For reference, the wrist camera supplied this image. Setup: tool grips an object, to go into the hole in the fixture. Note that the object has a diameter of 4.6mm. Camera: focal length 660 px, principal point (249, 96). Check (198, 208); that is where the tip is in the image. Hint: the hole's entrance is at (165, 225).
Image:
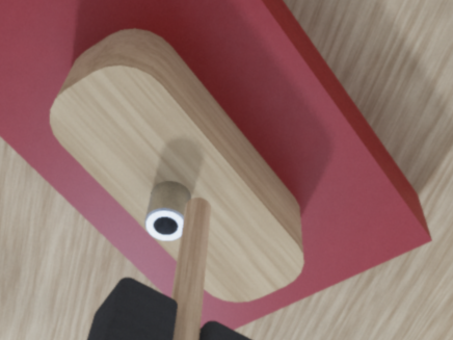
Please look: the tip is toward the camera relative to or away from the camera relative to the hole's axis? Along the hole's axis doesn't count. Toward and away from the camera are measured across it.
Toward

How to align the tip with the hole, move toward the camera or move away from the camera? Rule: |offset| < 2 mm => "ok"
Away

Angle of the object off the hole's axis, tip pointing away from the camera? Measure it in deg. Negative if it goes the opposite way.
6.0

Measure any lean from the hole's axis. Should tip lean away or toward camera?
toward
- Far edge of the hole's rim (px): (164, 235)
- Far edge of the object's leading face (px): (196, 218)
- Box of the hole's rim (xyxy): [152, 216, 178, 235]
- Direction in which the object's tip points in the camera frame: [0.00, -0.42, 0.91]

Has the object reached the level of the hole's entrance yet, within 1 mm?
No
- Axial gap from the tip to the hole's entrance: 4.4 mm
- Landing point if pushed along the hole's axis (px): (200, 192)
